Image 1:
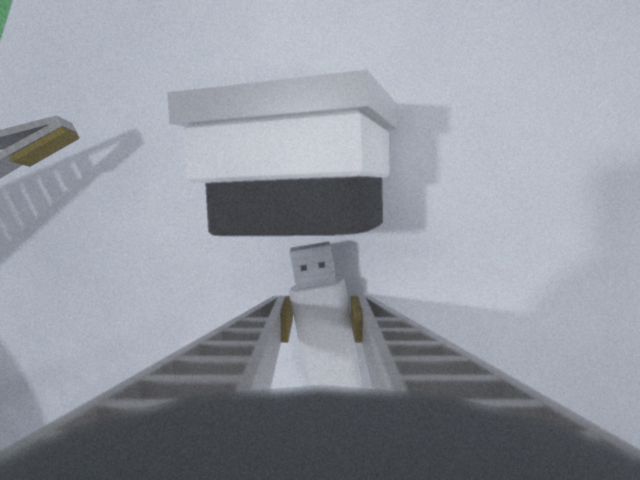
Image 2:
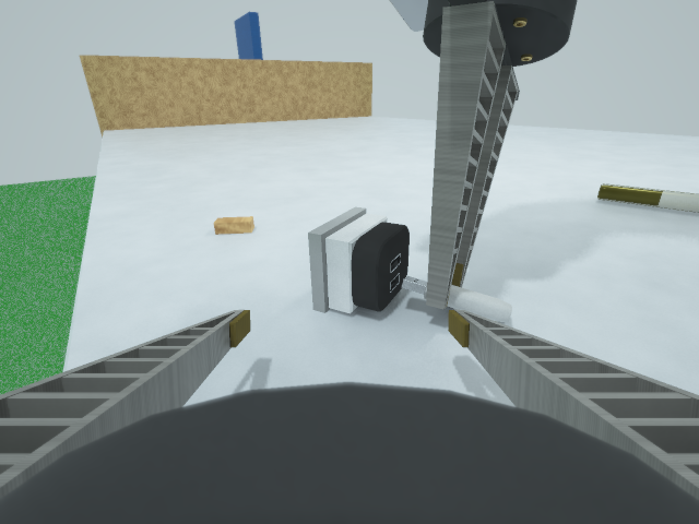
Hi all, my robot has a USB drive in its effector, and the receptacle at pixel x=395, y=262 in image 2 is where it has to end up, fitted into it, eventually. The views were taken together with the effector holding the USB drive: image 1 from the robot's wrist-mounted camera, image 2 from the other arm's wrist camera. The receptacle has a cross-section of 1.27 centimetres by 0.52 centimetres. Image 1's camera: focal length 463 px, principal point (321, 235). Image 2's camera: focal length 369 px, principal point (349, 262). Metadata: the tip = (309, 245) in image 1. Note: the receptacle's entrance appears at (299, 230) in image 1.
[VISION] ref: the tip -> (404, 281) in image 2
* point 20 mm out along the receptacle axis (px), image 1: (302, 302)
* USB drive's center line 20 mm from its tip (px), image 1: (320, 309)
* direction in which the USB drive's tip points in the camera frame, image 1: [-0.17, -0.96, -0.21]
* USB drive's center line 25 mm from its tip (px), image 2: (452, 296)
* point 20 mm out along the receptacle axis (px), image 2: (433, 270)
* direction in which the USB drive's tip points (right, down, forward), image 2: [-0.91, -0.28, 0.30]
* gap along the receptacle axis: 5.5 mm
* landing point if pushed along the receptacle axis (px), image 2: (394, 279)
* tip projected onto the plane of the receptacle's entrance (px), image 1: (308, 227)

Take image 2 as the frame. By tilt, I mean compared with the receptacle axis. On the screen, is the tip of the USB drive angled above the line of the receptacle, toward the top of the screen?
Yes

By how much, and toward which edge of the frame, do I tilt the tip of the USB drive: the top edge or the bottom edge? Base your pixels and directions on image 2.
5° toward the bottom edge

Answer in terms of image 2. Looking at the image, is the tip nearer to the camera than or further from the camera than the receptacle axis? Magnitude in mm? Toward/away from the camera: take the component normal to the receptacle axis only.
further, 3.7 mm

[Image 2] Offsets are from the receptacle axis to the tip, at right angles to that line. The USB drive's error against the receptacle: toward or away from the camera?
Away

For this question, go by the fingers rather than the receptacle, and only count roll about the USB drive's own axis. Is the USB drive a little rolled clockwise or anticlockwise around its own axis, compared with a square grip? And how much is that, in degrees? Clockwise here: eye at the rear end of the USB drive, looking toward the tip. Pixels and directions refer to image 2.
clockwise, 1 degree

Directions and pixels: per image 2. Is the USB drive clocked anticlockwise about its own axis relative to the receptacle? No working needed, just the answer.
no

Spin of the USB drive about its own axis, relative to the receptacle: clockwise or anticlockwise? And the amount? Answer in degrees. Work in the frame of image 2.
clockwise, 17 degrees

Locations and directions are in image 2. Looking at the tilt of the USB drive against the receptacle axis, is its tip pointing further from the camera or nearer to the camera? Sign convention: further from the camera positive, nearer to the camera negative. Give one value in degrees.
-9

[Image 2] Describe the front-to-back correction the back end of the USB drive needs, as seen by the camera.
Leaning toward the camera

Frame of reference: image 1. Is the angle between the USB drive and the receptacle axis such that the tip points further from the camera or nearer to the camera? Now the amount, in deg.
nearer, 6 degrees

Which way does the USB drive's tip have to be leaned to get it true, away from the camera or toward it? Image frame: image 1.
Away

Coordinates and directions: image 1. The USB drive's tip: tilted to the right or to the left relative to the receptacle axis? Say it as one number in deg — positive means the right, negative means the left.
-8

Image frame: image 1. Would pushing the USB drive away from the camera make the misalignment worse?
Yes

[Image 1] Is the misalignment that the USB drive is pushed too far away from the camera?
Yes

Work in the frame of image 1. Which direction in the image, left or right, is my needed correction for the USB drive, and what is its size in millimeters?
Left, 2.6 mm
